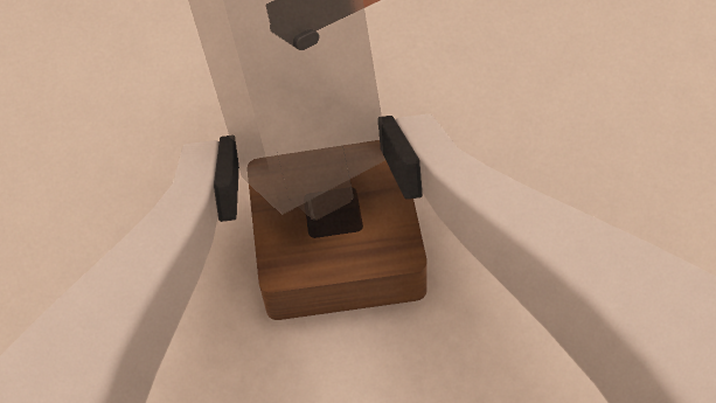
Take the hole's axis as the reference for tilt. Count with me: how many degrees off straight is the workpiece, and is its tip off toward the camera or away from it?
18 degrees, toward the camera.
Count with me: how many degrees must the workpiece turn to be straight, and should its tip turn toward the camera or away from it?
18 degrees, away from the camera.
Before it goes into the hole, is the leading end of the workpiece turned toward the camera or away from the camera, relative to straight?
toward
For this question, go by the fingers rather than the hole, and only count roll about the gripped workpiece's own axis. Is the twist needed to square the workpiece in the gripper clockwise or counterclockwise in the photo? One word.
clockwise
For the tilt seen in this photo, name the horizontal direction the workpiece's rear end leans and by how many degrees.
Left, 4°
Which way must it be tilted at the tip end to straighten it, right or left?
left
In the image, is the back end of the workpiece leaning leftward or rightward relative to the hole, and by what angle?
Leftward, 4°
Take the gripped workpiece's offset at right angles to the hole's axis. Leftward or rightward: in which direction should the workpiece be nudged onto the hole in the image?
Rightward
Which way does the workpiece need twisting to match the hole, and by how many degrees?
Clockwise, 27°
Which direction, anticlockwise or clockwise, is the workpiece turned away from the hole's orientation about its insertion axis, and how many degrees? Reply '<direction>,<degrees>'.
anticlockwise,27
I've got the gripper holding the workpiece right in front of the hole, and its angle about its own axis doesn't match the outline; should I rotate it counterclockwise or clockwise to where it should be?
Rotate it 27° clockwise.
